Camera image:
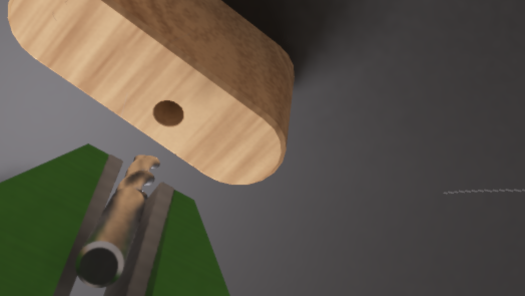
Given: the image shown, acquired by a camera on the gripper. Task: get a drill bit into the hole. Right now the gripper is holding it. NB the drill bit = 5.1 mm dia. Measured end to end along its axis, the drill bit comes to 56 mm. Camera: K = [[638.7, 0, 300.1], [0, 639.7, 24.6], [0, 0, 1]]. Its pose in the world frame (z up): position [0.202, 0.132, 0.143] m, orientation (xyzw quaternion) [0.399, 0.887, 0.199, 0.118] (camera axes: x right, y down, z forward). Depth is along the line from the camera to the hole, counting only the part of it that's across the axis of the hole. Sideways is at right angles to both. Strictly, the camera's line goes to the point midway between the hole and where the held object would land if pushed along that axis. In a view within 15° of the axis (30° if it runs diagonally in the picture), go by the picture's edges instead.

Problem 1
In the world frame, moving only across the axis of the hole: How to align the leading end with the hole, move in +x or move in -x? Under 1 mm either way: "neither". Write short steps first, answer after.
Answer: Move right ≈ 0.3 mm, along [-0.30, 0.95, 0.00]
Move away from the camera ≈ -2.5 mm, along [0.95, 0.30, 0.00]
x: 0.3 × -0.3 + -2.5 × 0.95 = -2.5 mm
Answer: -x

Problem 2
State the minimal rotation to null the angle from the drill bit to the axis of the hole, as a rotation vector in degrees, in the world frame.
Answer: [-9, 28, 0]

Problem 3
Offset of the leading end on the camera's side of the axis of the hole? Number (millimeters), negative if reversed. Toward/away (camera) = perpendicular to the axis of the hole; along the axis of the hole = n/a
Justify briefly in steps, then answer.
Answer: Leading end at (147, 161), hole at (168, 113)
Gap along the axis ≈ 13.2 mm
Pushed straight in, it lands at (163, 122)
Its miss has a component of 9.6 px away from the camera
Scale that way ≈ 3.82 px/mm
Offset = 9.6 / 3.82 = 2.5 mm
Answer: -2.5

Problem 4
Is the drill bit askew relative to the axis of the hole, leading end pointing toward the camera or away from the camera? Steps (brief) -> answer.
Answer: If it were straight, the drill bit would be seen about 42° from end-on
It's seen about 12° from end-on
Its back end leans 42 - 12 = 30° toward the camera, so its leading end points away from the camera
Answer: Away

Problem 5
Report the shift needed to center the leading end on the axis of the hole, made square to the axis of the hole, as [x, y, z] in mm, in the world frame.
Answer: [-2.5, -0.5, 0.0]

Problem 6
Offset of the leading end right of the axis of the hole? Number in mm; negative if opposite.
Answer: -0.3

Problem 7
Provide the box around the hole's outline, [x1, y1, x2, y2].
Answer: [153, 100, 183, 126]

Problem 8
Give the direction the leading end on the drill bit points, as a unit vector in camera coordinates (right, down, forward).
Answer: [-0.14, 0.01, 0.99]

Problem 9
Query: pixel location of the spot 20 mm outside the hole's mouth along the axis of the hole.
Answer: (143, 176)

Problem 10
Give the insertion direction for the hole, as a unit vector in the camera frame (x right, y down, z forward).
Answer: [0.05, -0.45, 0.89]

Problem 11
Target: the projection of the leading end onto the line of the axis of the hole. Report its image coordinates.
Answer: (152, 152)

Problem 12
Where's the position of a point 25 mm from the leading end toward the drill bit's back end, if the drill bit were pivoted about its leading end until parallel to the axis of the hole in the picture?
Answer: (105, 261)
